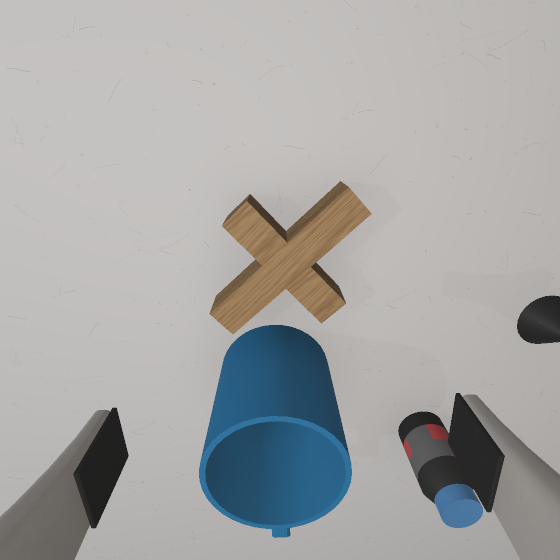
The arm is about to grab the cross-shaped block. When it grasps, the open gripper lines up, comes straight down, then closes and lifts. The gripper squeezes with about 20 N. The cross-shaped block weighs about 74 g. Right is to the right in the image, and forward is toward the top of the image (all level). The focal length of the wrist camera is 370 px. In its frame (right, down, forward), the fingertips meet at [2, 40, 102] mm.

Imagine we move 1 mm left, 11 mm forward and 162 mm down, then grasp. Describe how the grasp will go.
A finger hits the cross-shaped block on the way in.
